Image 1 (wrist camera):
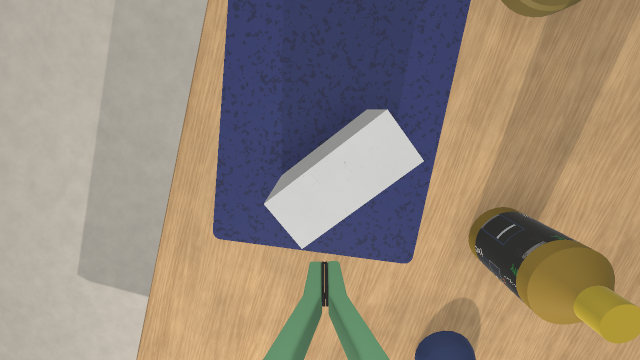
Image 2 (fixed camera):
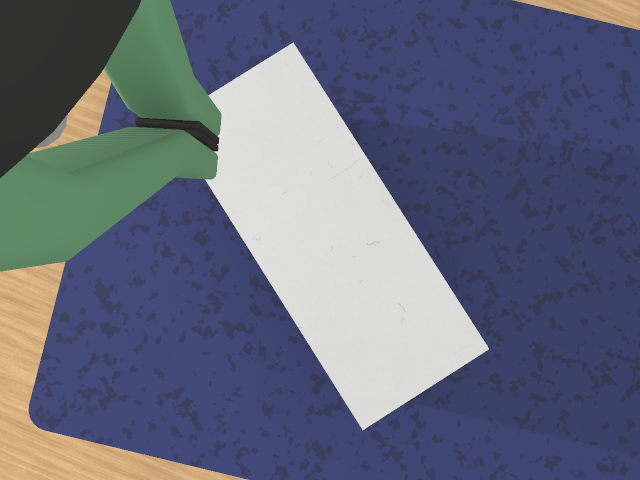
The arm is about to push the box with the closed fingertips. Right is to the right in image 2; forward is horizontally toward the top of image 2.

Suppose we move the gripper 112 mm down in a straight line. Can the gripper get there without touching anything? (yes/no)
no
